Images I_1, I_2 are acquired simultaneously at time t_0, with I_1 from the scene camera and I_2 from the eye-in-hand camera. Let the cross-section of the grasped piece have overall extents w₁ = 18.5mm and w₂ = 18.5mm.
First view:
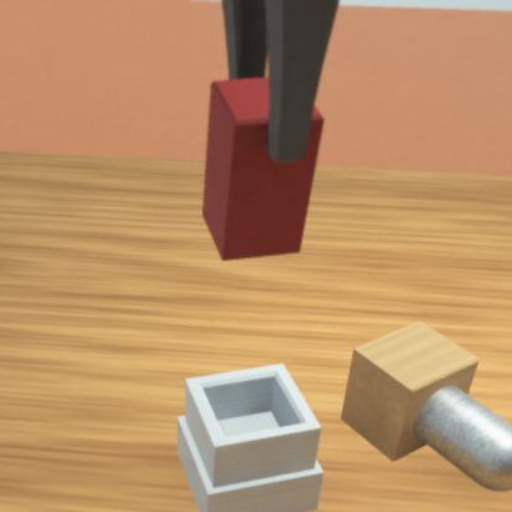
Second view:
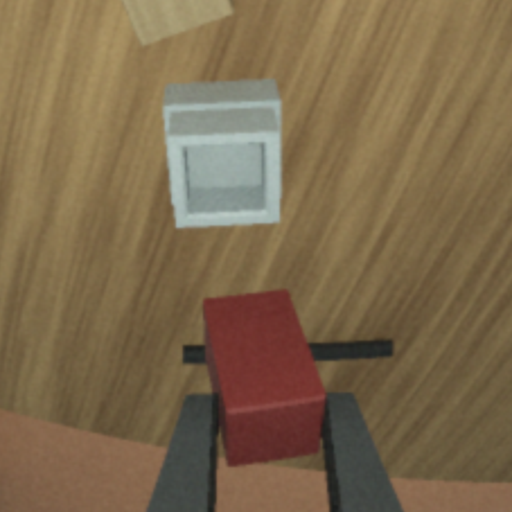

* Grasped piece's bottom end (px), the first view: (249,235)
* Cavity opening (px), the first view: (250,402)
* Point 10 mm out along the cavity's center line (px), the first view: (253,374)
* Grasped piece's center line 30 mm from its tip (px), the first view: (265,109)
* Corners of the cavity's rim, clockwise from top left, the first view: (202,385), (274,373), (302,420), (224,434)
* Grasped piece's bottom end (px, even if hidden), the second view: (244,322)
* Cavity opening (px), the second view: (225,181)
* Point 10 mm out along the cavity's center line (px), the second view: (226,201)
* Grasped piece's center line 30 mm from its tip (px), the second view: (273,425)
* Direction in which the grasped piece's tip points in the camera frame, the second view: [-0.18, -0.40, 0.90]
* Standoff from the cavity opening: 53.2 mm
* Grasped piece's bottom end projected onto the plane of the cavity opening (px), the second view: (234,194)
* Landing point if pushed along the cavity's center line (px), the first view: (238,410)

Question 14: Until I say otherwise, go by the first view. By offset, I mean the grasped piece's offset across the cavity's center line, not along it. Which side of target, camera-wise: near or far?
Near.

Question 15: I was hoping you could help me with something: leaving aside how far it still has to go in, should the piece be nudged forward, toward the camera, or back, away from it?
back

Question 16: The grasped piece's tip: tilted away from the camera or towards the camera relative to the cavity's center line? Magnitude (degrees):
Away, 6°

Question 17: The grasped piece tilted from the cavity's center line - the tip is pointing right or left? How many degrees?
Left, 3°

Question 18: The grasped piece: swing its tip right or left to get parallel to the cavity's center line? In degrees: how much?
Right, 3°
